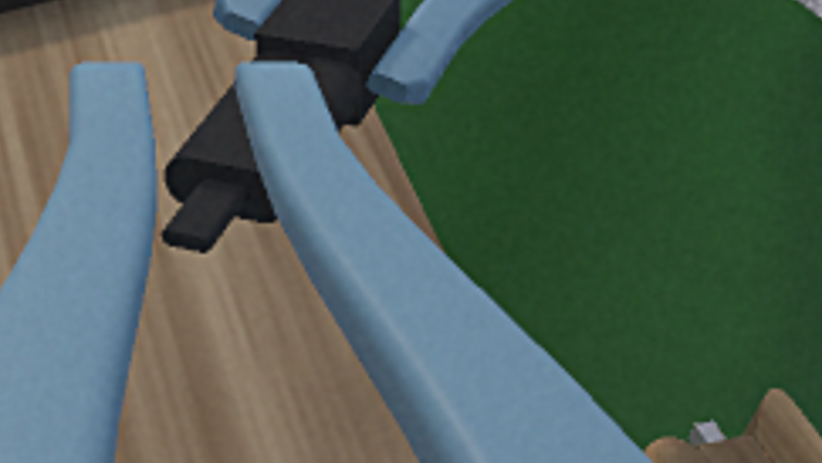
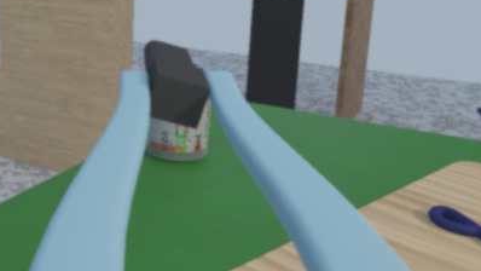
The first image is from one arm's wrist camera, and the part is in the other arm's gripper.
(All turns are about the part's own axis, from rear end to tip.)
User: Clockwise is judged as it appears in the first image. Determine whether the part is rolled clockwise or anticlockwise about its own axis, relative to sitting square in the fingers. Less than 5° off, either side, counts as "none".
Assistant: Anticlockwise
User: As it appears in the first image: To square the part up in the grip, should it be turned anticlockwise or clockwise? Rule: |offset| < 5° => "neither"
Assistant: Clockwise
